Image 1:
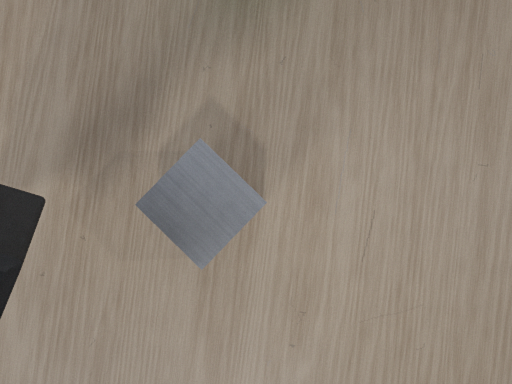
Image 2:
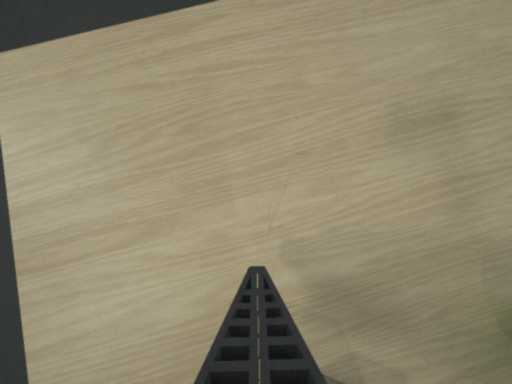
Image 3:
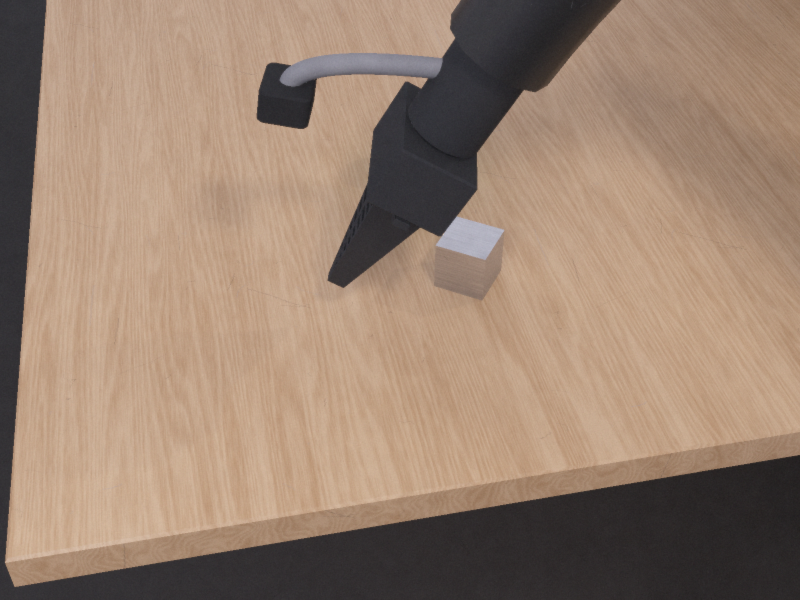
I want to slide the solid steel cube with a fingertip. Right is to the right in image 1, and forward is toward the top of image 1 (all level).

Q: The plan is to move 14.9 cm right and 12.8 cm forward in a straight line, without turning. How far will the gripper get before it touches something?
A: All the way
